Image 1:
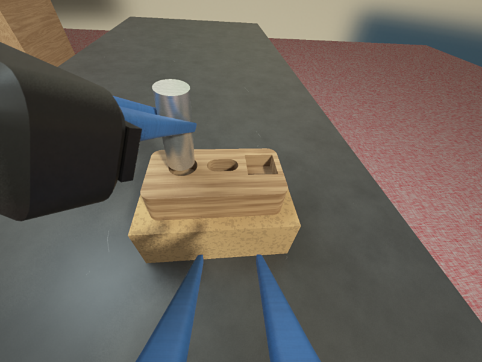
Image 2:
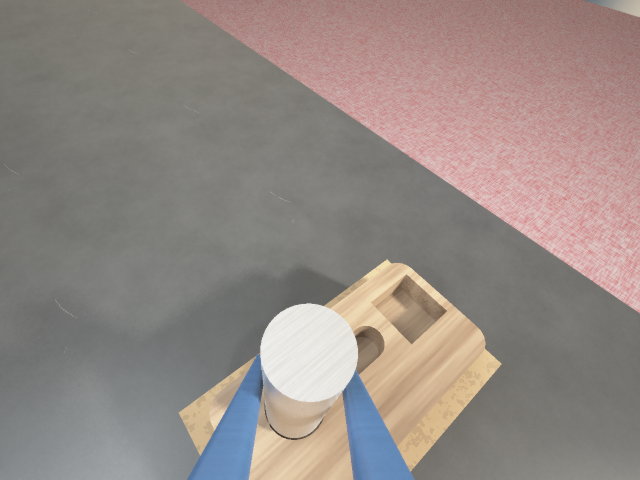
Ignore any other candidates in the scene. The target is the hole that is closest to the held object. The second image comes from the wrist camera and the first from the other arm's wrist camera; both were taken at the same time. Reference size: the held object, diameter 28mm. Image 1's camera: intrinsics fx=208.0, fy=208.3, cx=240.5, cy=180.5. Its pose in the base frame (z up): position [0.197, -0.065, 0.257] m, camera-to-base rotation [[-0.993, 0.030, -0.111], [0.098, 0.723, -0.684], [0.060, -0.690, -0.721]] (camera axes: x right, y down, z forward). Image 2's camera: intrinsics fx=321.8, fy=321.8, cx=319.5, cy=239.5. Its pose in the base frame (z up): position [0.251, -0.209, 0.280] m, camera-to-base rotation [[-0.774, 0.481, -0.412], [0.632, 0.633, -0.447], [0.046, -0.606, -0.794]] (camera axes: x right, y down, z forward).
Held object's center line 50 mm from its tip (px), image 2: (302, 375)
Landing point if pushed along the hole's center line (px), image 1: (182, 166)
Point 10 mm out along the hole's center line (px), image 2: (295, 399)
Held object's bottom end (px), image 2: (295, 403)
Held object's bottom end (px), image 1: (181, 161)
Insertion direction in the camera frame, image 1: [-0.06, 0.69, 0.72]
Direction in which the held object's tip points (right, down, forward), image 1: [-0.12, 0.66, 0.74]
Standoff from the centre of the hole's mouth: 8 mm
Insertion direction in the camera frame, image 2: [-0.05, 0.61, 0.79]
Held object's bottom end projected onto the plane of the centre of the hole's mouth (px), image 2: (295, 407)
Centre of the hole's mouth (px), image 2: (295, 404)

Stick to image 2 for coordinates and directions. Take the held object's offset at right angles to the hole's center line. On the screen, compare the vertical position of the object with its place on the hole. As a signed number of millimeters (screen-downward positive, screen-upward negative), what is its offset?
+1 mm
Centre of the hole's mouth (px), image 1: (183, 165)

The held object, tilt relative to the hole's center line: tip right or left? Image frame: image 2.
Left
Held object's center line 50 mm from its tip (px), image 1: (175, 119)

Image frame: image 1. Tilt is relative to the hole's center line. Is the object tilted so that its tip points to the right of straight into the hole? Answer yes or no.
no

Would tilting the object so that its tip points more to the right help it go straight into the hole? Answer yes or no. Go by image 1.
yes
